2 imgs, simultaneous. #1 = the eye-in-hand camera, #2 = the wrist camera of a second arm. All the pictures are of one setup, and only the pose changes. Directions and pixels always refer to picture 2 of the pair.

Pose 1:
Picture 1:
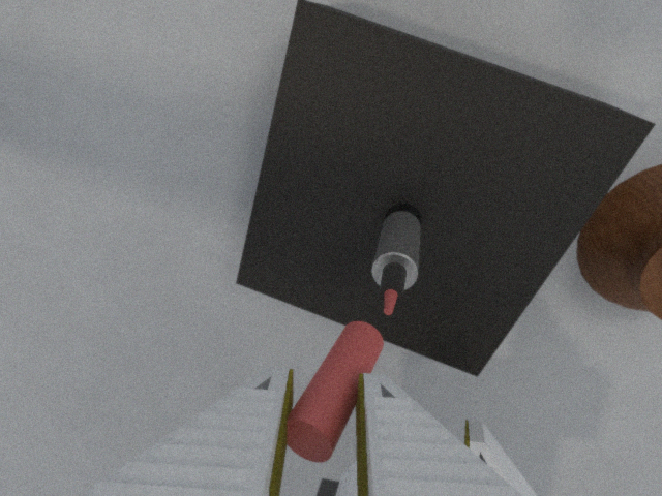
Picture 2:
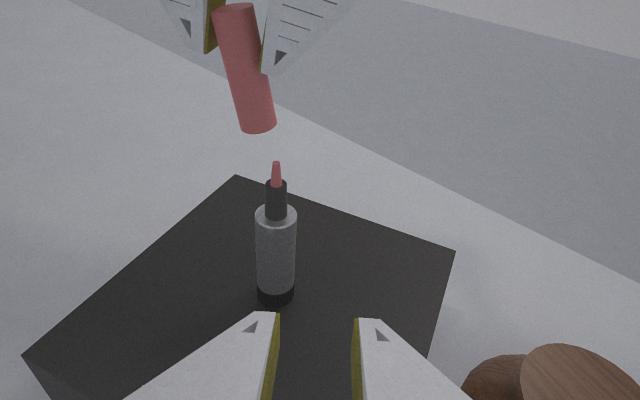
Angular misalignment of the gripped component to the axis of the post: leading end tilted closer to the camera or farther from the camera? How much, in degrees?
Closer, 3 deg
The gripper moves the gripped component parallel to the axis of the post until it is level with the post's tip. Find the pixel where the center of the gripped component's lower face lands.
(259, 160)

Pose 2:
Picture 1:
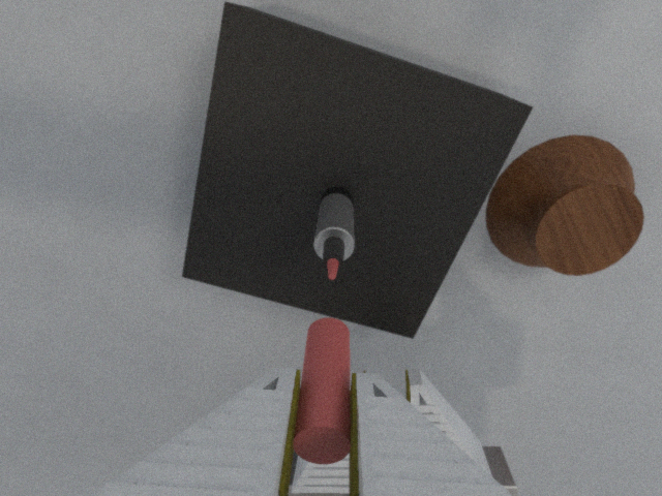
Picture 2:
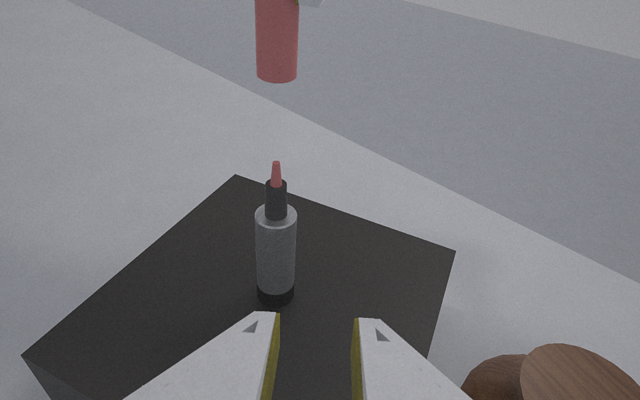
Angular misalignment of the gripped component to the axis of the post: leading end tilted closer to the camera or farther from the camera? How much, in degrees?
0 deg
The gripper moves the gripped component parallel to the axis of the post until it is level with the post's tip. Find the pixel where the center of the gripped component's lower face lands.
(276, 162)
